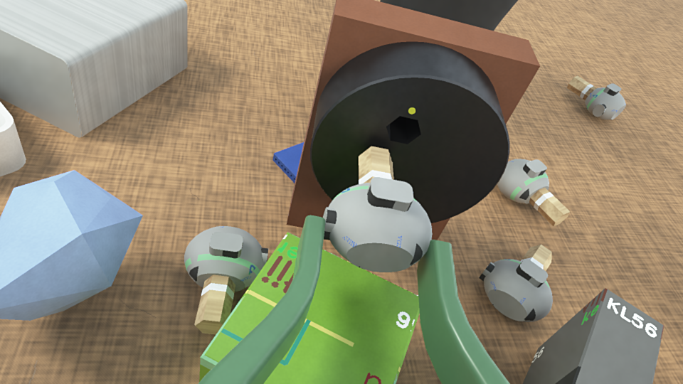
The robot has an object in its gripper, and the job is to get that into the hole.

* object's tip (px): (375, 158)
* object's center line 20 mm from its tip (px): (377, 204)
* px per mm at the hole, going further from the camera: 2.6
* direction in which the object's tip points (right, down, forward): [0.02, -0.70, 0.72]
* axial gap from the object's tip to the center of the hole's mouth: 4 mm
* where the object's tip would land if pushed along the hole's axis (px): (375, 151)
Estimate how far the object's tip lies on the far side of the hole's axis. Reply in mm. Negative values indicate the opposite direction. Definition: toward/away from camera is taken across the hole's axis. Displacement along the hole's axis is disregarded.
8
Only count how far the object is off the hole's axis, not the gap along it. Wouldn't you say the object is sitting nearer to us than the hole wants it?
No
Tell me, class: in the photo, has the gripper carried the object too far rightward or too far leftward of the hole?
It has carried it too far leftward.
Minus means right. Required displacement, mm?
-9 mm
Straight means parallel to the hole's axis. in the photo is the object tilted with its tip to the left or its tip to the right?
left
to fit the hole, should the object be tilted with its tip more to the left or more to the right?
right
